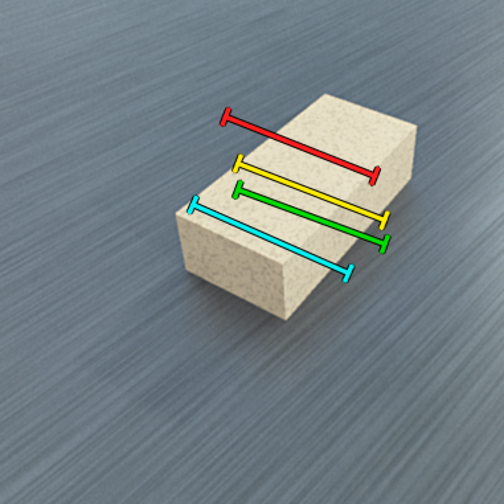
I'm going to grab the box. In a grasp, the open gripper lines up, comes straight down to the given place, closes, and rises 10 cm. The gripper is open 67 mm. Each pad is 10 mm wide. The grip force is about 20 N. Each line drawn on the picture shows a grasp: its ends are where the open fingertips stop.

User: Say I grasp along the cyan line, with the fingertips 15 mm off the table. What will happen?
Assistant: It's held firmly, and lifts cleanly.
